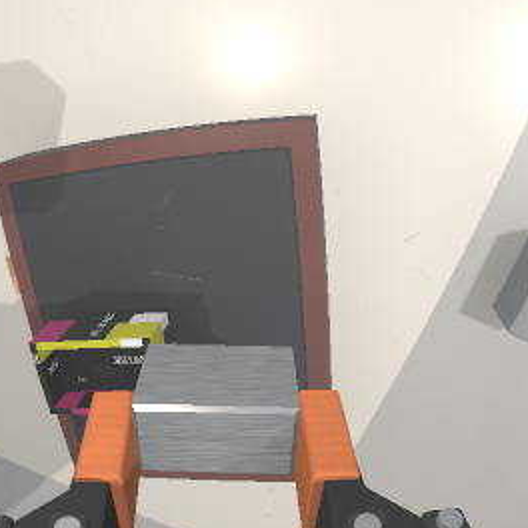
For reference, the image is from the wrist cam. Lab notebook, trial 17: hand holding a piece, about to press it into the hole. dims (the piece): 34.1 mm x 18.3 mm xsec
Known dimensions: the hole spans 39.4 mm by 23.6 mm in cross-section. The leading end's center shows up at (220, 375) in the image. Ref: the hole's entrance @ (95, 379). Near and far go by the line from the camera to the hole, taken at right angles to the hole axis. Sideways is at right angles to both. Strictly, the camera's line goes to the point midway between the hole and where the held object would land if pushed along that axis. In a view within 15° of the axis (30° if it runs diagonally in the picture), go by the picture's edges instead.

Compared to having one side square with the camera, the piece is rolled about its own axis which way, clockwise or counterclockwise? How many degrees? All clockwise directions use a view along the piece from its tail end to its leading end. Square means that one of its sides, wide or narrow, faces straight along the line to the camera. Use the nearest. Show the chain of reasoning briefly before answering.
Across its leading end, its midline runs from (155, 373) to (285, 376)
Square to the camera, that would run from (155, 370) to (285, 380)
So it's rolled about 4° counterclockwise
So: 4° counterclockwise
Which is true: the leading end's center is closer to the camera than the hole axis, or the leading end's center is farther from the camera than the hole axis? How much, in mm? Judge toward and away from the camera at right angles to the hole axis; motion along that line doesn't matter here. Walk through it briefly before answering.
Leading end at (220, 375), hole at (95, 379)
Gap along the axis ≈ 31.1 mm
Pushed straight in, it lands at (240, 322)
Its miss has a component of 123.2 px closer to the camera
Scale that way ≈ 2.67 px/mm
Offset = 123.2 / 2.67 = 46.1 mm
So: 46.1 mm closer
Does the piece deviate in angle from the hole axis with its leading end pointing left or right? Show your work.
Leading end at (220, 375)
20 mm back along its center line: (216, 426)
If it were straight, that would be at (202, 422)
The difference has a component of 14.1 px right
At about 4.57 px/mm, that's 14.1 / 4.57 = 3.1 mm
Its tail end leans asin(3.1 / 20) = 9° that way, so its leading end points left
So: Left
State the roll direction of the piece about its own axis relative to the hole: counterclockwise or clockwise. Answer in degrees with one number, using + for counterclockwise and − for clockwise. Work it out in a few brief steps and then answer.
Across its leading end, its midline runs from (155, 373) to (285, 376)
Matched to the hole, that would run from (156, 381) to (285, 369)
So it's rolled about 8° clockwise
So: -8
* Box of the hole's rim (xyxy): [37, 346, 156, 408]
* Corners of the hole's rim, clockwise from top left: (37, 349), (142, 346), (156, 408), (55, 407)
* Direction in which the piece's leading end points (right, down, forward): [0.03, -0.55, 0.83]
